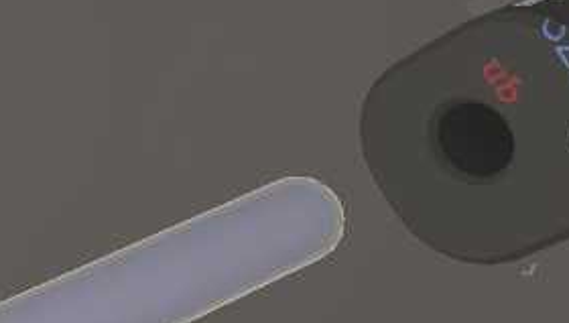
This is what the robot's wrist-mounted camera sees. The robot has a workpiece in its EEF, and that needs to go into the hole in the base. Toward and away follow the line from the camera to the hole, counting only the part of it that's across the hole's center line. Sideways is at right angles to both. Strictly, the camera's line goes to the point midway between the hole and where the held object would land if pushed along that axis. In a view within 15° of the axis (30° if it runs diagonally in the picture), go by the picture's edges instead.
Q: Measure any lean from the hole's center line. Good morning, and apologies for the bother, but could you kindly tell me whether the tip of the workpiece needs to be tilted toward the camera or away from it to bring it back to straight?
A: Away
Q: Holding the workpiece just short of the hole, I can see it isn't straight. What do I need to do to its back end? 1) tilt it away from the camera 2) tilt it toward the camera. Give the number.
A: 2
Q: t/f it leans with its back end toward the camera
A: false
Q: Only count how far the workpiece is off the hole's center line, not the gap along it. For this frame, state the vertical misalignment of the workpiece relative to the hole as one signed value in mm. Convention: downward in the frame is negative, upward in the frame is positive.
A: +1 mm
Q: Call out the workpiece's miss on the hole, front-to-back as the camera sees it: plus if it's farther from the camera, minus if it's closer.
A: -2 mm
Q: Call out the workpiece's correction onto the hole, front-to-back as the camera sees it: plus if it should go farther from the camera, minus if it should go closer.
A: +2 mm
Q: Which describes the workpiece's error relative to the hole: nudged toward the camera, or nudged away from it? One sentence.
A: It's nudged toward the camera.
